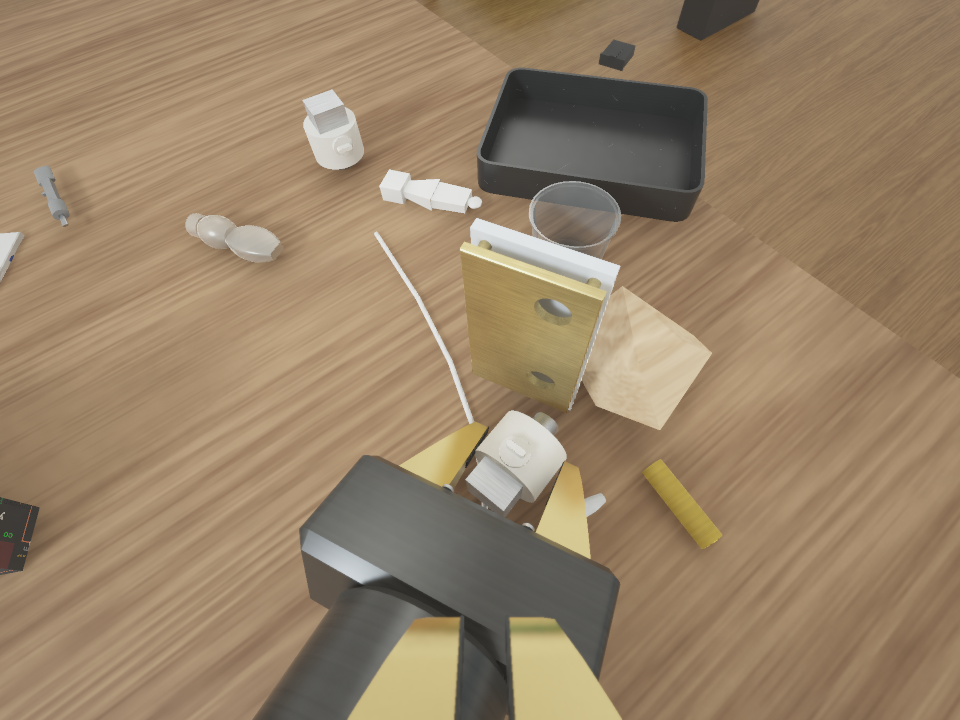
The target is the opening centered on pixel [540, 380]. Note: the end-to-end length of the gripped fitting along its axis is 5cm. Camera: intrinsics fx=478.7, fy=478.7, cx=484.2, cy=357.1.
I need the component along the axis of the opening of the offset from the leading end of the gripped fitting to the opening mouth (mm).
8.8
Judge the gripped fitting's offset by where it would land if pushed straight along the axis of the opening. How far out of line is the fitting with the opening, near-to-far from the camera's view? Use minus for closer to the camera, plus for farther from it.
+20.5 mm
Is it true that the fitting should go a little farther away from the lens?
No
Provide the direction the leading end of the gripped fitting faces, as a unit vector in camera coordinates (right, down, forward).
[0.63, -0.68, 0.37]
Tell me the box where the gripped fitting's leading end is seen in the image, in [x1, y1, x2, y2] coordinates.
[537, 412, 558, 430]
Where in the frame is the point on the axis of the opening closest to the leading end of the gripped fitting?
(533,396)
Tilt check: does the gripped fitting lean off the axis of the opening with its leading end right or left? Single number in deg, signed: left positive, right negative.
-14
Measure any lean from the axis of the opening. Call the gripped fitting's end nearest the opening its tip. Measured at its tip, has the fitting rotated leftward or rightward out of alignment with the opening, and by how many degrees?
Rightward, 14°
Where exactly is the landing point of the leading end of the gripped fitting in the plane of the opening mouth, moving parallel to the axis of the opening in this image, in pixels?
(554,406)
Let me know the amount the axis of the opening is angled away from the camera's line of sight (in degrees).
64
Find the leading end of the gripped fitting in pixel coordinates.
(547,421)
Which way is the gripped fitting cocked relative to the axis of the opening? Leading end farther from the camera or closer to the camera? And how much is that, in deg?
1 degree closer
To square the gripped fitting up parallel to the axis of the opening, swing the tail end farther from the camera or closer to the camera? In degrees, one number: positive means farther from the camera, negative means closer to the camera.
-1
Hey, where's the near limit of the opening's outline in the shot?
(543,373)
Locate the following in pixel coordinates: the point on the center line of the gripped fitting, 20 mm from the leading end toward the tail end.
(523,451)
